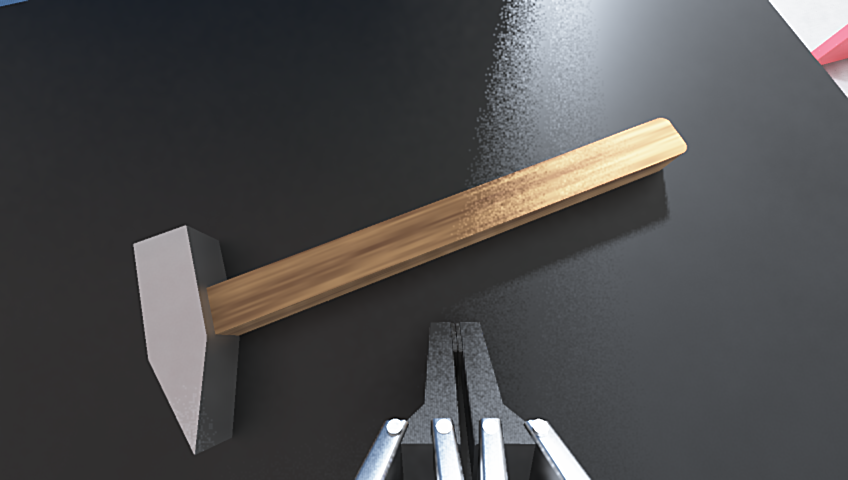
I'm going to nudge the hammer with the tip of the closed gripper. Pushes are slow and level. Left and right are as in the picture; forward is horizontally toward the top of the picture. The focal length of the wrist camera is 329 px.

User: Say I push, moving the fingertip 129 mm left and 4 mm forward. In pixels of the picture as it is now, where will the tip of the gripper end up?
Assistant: [185, 330]

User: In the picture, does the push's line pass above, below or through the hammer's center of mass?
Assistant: Below it

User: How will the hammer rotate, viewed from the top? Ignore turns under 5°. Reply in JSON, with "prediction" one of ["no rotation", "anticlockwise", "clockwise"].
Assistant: {"prediction": "clockwise"}
